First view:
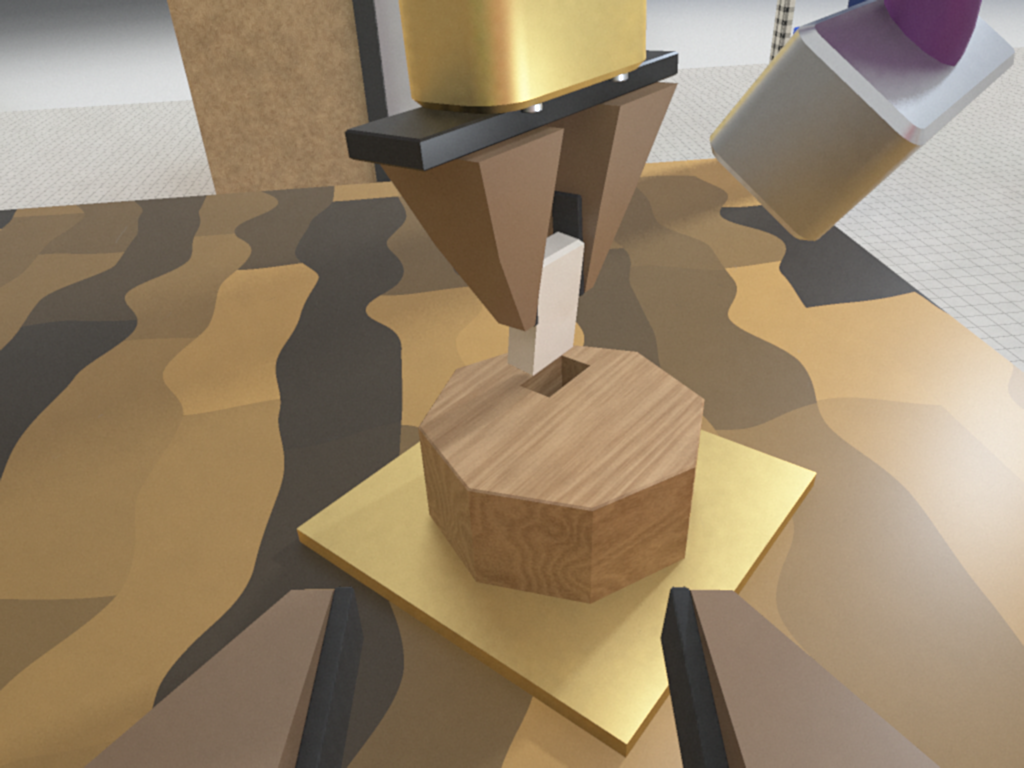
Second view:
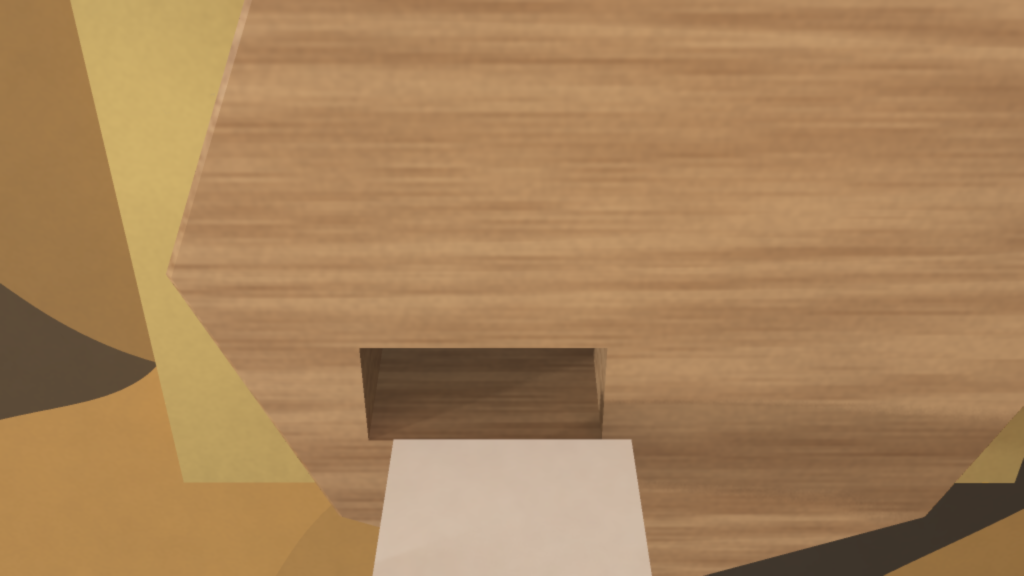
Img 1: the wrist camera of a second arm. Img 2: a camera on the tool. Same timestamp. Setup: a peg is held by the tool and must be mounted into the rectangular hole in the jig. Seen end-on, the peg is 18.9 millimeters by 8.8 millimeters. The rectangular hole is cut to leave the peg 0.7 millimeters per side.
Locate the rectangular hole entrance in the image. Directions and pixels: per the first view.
(555, 375)
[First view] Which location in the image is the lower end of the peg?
(540, 358)
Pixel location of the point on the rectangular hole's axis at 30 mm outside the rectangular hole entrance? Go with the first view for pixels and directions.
(554, 279)
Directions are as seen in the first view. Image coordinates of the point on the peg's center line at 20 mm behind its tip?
(545, 296)
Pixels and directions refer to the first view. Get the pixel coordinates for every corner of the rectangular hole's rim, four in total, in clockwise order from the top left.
(519, 385), (561, 355), (590, 365), (549, 397)
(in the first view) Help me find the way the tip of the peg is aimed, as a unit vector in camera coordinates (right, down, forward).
[-0.04, 0.80, 0.59]
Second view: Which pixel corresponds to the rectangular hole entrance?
(484, 395)
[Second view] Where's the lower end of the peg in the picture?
(512, 474)
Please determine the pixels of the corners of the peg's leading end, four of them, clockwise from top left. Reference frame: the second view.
(409, 442), (615, 442), (611, 505), (413, 504)
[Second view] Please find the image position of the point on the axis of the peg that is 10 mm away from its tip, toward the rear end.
(512, 558)
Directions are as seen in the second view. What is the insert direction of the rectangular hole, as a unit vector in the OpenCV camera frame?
[0.00, -0.58, 0.82]
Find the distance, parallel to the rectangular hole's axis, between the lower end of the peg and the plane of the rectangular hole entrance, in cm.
0.57 cm
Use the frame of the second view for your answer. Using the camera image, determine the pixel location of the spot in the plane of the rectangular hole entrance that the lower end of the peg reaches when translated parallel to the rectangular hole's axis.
(512, 426)
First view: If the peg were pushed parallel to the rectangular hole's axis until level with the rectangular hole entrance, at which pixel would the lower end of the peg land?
(540, 375)
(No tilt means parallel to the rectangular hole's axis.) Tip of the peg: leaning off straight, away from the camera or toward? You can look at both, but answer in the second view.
Away
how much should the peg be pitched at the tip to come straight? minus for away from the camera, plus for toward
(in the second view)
+6.0°
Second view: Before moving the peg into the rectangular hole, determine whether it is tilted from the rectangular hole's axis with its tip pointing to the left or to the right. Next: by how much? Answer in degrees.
0.2° right
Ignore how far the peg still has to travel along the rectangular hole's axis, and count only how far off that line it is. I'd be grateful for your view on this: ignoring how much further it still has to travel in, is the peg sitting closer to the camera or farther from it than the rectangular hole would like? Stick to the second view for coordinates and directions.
farther
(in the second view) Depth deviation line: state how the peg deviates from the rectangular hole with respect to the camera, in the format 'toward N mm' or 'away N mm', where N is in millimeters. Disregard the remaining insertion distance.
away 3.5 mm
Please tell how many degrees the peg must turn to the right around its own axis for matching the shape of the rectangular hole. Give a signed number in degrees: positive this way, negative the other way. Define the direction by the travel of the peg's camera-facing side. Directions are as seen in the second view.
0.0
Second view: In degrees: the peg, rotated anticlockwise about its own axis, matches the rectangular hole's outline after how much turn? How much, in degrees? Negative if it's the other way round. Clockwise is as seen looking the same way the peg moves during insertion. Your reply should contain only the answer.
0.0
